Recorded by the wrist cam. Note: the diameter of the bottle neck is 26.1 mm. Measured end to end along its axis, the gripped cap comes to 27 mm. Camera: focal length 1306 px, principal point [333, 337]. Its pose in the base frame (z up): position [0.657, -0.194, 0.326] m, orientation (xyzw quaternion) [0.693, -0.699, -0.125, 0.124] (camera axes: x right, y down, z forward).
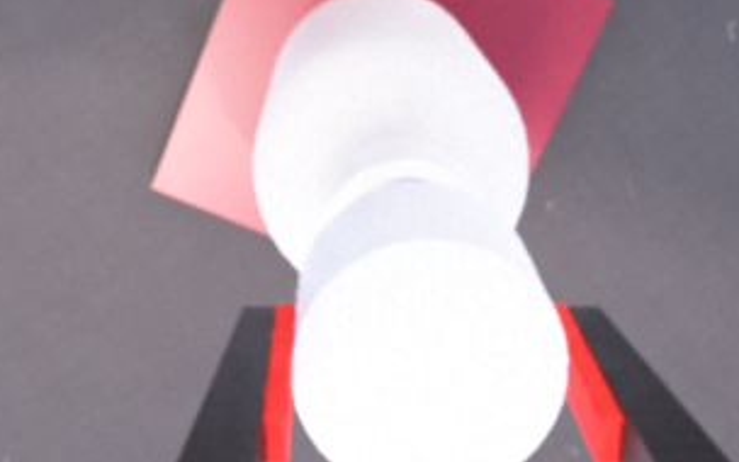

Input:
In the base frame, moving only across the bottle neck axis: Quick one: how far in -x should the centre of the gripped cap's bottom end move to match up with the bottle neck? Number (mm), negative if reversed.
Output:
2
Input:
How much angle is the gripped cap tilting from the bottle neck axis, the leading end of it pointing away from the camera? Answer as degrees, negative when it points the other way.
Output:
0
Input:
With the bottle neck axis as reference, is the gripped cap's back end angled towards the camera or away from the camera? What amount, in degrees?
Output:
0°
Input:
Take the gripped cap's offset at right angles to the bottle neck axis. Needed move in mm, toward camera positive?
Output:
-2 mm
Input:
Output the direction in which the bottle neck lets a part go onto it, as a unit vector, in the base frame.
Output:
[0.00, 0.00, -1.00]
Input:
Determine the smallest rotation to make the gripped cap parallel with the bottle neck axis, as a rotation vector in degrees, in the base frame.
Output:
[0, 0, 0]
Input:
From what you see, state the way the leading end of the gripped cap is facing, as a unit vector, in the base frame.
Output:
[0.00, 0.00, -1.00]
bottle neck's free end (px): [405, 247]
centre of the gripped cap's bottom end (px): [415, 294]
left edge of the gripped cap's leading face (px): [301, 315]
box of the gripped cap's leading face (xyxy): [298, 180, 531, 401]
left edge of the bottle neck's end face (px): [322, 262]
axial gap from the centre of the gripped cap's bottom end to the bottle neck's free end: 30 mm
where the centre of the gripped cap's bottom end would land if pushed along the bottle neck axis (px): [403, 231]
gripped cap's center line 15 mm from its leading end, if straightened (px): [422, 335]
